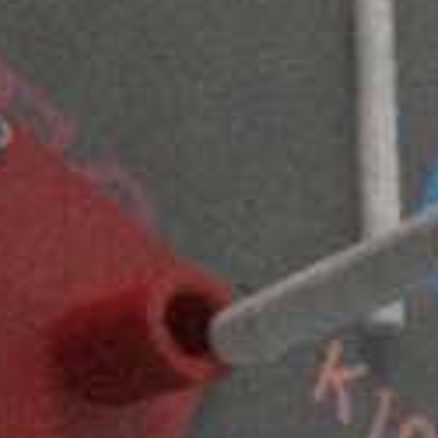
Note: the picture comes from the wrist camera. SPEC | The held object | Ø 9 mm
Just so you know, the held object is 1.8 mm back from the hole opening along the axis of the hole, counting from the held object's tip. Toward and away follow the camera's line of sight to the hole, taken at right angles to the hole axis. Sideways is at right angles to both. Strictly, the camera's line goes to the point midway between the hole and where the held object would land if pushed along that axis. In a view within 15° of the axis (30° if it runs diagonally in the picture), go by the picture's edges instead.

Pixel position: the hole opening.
(199, 324)
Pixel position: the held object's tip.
(237, 338)
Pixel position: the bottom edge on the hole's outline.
(213, 357)
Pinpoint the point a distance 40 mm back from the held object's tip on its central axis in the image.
(417, 255)
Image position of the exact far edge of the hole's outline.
(225, 317)
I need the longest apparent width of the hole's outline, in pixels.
72 px
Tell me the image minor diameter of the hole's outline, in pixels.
53 px
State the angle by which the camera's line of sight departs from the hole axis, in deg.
41.9 degrees
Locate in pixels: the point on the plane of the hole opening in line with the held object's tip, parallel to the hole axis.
(229, 341)
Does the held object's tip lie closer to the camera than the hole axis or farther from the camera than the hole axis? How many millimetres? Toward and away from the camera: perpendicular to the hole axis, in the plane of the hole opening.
Farther, 4 mm
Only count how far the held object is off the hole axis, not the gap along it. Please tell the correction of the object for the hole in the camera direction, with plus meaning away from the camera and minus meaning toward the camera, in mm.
-4 mm
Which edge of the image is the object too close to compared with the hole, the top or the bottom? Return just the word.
bottom
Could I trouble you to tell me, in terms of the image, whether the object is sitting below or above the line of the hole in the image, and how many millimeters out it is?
Below, 4 mm
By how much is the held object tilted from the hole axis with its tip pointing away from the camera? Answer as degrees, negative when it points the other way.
4.8
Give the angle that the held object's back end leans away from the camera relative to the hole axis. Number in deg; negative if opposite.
-4.8
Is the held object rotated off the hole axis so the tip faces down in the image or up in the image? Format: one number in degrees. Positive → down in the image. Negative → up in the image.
5.7
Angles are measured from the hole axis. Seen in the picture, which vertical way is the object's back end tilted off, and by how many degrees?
Up, 5.7°
